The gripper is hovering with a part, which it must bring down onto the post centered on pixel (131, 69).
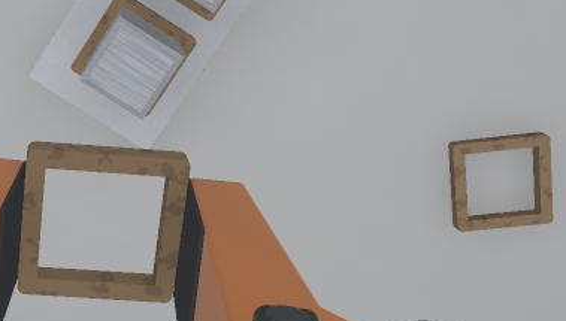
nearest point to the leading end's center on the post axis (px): (120, 137)
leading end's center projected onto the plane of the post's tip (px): (117, 124)

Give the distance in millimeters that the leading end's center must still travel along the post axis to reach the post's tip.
Can't tell exactly when looking along the axis: probably 58 to 81 mm. A side view would settle it.

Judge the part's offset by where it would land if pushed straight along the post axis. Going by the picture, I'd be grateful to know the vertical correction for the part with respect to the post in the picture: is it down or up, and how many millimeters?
Up, 15.6 mm

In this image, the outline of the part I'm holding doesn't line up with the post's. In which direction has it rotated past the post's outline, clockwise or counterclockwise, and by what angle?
Counterclockwise, 27°.

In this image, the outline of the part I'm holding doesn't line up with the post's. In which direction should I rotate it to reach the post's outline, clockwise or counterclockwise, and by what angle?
Clockwise, 27°.
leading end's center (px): (100, 218)

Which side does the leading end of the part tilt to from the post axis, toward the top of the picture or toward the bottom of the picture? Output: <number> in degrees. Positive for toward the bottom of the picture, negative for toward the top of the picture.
-6

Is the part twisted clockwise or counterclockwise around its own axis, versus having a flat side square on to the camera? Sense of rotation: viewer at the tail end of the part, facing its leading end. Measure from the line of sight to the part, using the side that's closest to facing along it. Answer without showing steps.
clockwise
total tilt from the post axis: 9°
